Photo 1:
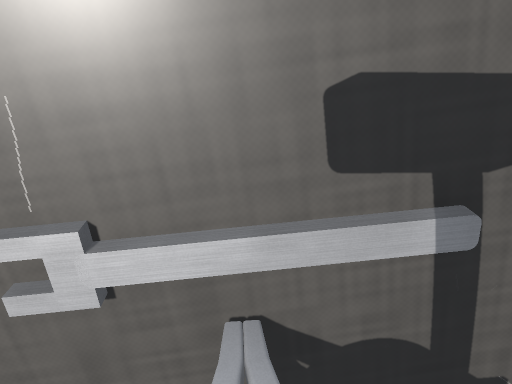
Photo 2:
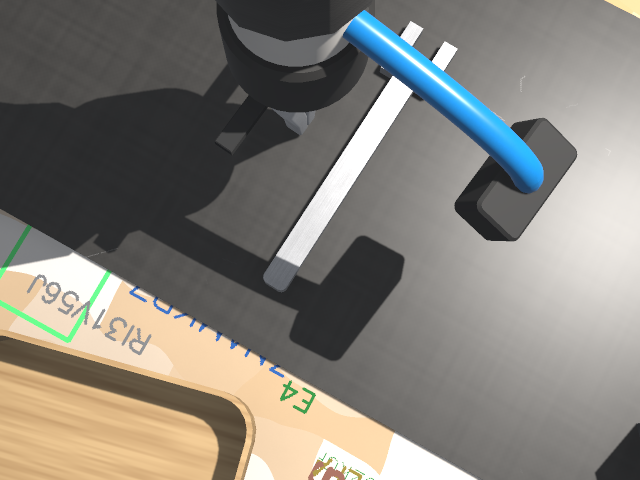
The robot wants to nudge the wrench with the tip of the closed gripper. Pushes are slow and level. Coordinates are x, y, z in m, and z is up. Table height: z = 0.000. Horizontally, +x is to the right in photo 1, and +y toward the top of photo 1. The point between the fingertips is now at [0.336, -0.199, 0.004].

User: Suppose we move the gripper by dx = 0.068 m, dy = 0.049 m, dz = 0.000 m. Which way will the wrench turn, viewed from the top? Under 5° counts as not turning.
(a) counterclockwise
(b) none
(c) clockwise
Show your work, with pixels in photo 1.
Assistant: The push goes from [243, 331] to [423, 222].
In photo 1, it goes mostly right.
The center of mass is at [218, 252].
The push's line passes below the center of mass.
Pushing right, below the center of mass, turns it counterclockwise.
Answer: a

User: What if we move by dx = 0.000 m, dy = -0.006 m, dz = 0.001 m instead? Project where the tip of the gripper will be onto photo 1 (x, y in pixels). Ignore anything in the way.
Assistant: [243, 344]

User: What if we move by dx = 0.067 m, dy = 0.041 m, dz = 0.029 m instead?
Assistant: [459, 289]

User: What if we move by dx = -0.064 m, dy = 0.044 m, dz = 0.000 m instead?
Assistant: [62, 243]
